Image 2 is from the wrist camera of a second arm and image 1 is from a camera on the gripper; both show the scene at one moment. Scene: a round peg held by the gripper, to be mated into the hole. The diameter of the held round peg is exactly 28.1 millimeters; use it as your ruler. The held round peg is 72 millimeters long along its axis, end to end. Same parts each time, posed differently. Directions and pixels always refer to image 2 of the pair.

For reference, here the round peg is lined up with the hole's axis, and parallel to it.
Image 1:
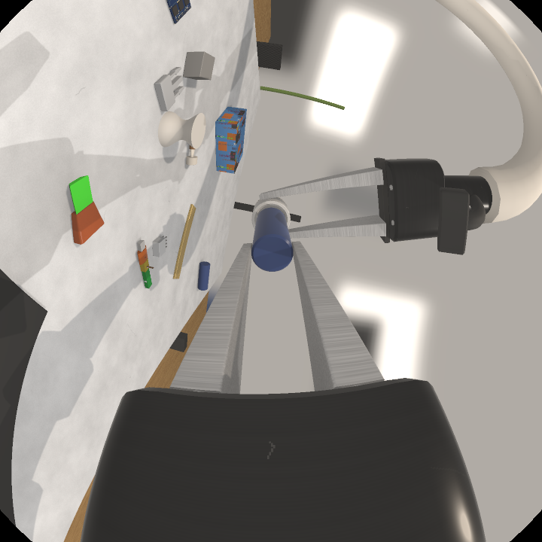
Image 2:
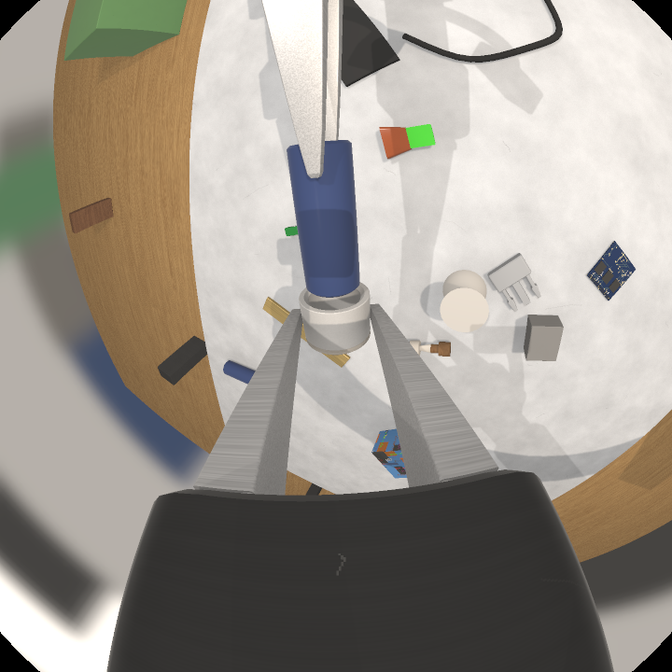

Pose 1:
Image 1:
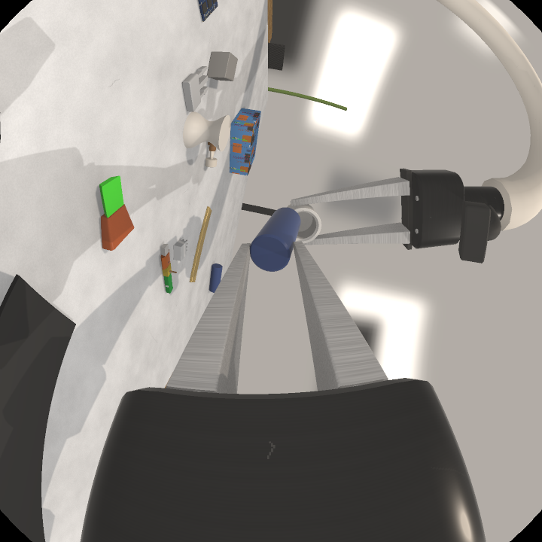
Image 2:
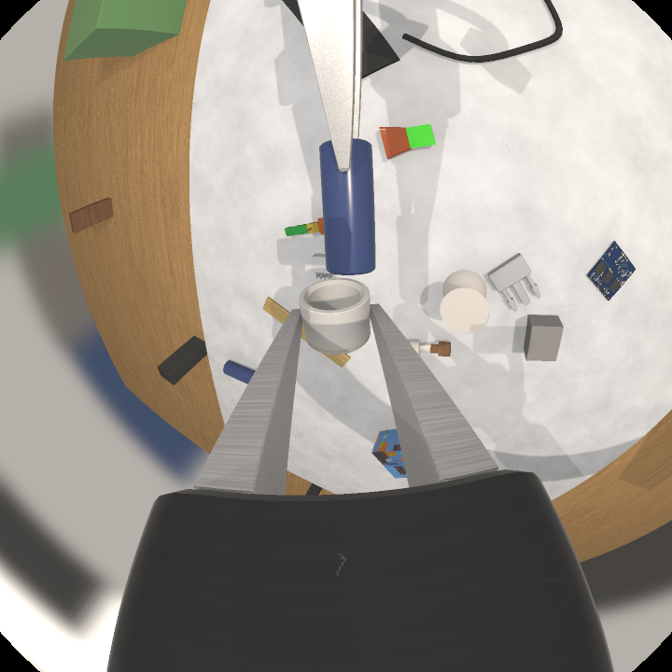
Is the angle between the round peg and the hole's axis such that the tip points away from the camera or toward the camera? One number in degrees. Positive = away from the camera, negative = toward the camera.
-13
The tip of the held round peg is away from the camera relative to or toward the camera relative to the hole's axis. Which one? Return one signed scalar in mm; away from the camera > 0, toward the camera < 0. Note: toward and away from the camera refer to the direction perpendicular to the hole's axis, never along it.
15.2
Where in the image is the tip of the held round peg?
[350, 270]
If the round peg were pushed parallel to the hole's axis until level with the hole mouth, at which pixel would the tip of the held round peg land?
[351, 279]
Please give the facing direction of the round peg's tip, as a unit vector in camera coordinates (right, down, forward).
[0.05, 0.90, 0.43]

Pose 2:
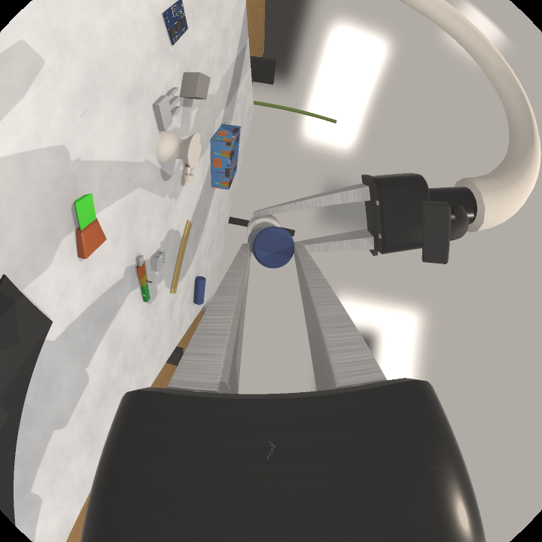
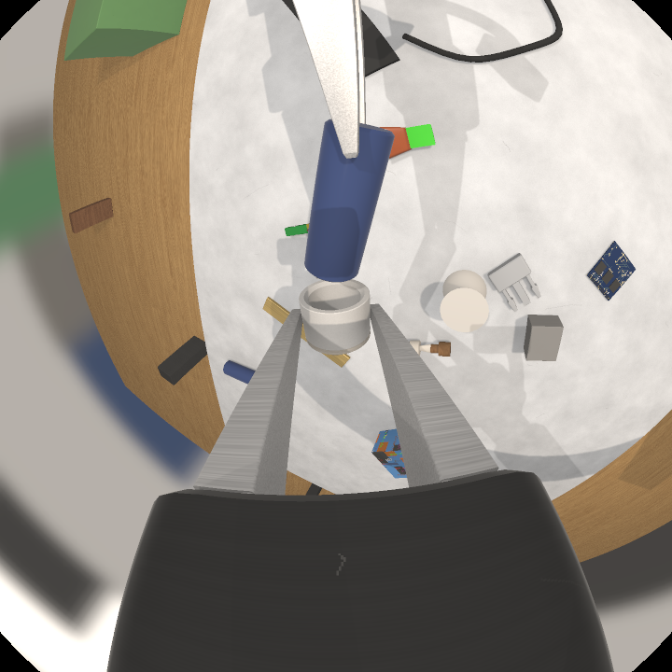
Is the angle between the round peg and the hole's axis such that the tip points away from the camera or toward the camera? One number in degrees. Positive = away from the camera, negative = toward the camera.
11
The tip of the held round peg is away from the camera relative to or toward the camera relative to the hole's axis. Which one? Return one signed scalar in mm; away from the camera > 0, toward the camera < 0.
2.3
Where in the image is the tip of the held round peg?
[331, 267]
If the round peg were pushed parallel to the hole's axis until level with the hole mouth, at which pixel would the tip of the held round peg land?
[333, 291]
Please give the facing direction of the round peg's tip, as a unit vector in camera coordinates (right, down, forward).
[-0.17, 0.66, 0.73]

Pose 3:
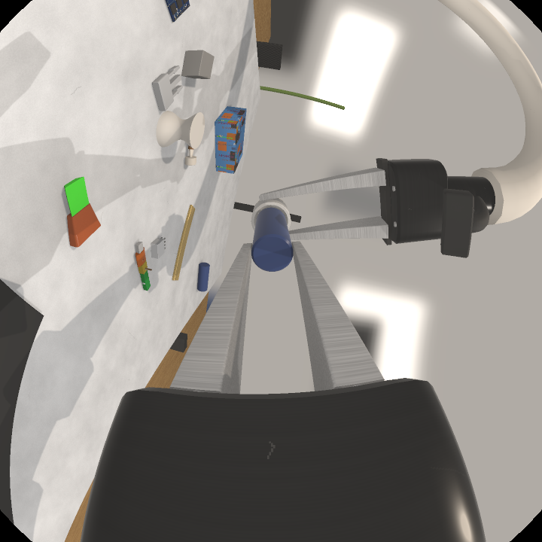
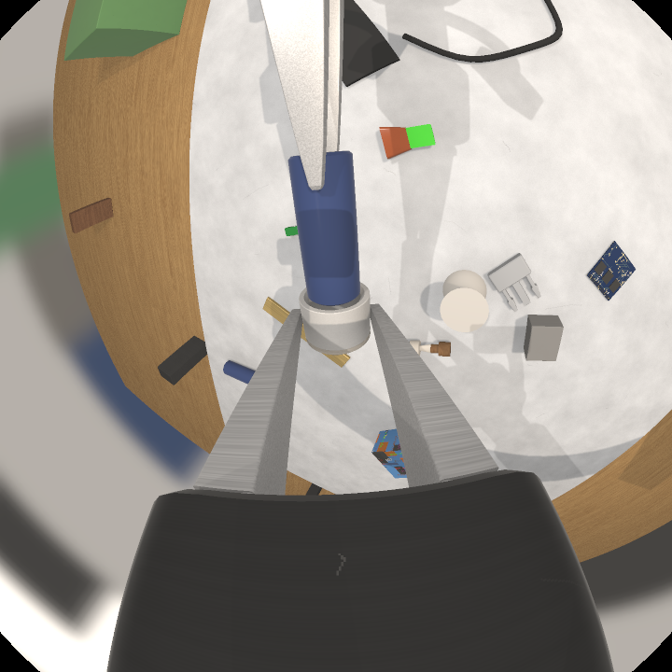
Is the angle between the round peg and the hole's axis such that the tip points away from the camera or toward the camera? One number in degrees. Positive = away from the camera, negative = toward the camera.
0
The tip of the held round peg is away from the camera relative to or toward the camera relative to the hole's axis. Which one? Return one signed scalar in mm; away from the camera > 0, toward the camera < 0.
0.0
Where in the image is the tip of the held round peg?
[334, 293]
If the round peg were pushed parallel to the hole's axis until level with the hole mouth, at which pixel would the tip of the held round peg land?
[334, 293]
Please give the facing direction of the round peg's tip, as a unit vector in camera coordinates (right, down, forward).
[0.08, 0.78, 0.62]
